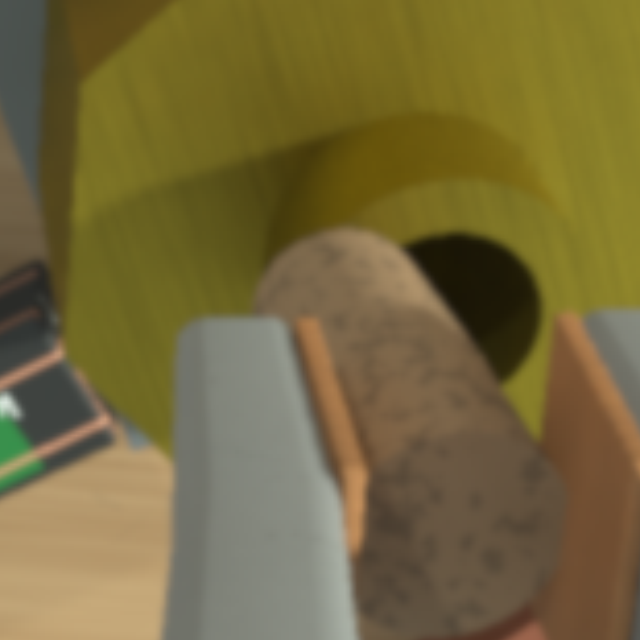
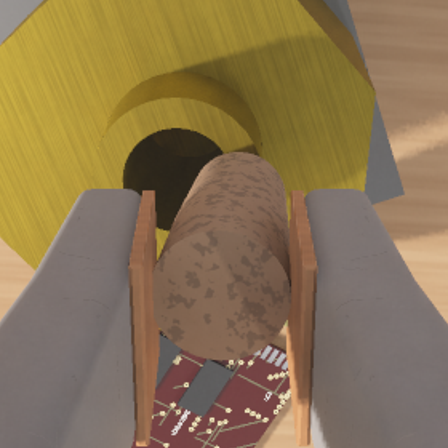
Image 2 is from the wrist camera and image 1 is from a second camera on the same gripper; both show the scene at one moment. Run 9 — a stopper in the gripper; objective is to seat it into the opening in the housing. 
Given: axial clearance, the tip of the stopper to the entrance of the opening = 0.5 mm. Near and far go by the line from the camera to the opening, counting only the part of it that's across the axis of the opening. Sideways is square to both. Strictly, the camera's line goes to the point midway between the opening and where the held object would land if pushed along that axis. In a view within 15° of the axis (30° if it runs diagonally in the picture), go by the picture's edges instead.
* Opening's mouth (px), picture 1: [443, 323]
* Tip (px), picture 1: [335, 306]
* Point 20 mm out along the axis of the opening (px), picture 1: [505, 453]
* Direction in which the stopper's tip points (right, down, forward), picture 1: [-0.08, -0.53, 0.85]
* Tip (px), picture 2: [239, 196]
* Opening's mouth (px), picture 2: [177, 181]
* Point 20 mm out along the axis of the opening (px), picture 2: [167, 239]
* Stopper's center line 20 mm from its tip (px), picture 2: [228, 253]
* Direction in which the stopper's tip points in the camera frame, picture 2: [0.08, -0.41, 0.91]
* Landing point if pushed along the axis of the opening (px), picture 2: [239, 195]
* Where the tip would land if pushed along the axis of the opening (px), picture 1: [334, 303]
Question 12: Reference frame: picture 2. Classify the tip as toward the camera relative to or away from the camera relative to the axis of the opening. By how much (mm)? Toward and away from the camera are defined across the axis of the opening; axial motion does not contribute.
Away, 1.1 mm
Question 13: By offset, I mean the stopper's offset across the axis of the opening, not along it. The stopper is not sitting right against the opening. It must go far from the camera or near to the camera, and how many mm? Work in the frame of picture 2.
Near to the camera, by 1.1 mm.
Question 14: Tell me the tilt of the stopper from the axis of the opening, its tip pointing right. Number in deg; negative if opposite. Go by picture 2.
3
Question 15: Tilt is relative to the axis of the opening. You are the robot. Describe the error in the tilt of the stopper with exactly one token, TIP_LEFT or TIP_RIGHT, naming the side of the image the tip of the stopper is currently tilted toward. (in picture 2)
TIP_RIGHT
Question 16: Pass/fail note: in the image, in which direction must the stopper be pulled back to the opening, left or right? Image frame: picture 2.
Left
